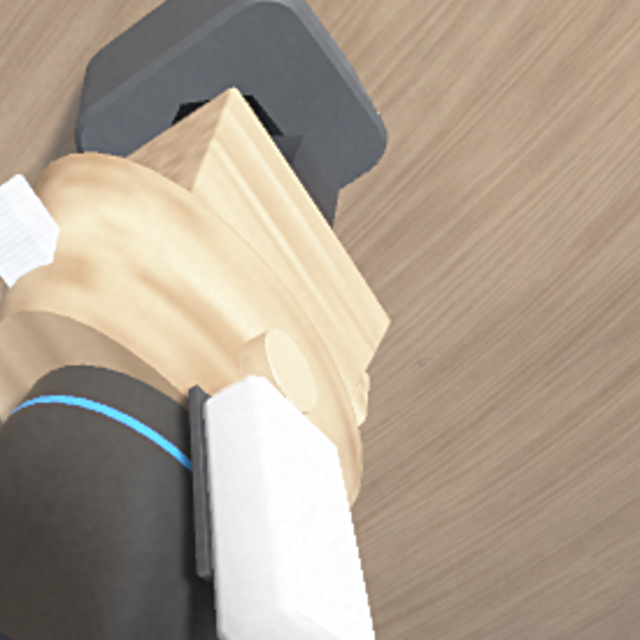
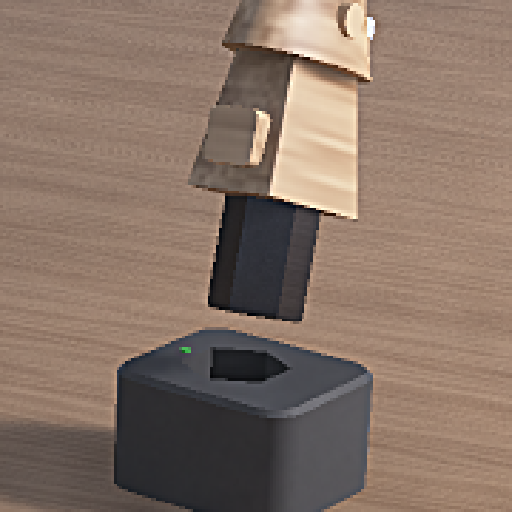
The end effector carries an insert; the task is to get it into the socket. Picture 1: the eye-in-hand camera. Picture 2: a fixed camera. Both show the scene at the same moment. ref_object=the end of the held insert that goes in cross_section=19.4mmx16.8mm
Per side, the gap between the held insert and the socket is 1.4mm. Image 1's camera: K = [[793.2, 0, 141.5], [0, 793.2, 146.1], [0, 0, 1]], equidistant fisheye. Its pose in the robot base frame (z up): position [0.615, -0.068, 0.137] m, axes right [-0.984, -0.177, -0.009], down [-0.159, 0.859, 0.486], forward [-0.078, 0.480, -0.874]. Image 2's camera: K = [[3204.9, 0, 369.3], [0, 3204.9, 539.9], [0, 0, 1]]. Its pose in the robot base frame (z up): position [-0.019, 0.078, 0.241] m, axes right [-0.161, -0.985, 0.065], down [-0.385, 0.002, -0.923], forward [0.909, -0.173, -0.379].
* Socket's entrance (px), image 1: (222,152)
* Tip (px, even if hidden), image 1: (275,189)
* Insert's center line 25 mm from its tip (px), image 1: (246,255)
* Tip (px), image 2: (253,315)
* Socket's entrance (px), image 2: (235,364)
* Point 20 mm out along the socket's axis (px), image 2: (240,271)
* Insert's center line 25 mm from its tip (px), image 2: (275,191)
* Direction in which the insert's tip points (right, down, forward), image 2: [-0.17, 0.98, 0.04]
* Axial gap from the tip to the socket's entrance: 12.9 mm
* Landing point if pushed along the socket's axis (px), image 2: (250,375)
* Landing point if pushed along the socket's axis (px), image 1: (264,147)
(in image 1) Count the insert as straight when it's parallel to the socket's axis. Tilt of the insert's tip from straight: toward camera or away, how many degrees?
Away, 17°
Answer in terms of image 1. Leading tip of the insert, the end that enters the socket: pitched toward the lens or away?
Away
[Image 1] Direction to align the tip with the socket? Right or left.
Left
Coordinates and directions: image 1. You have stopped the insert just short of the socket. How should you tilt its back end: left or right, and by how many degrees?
Right, 13°
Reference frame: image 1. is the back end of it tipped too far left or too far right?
left
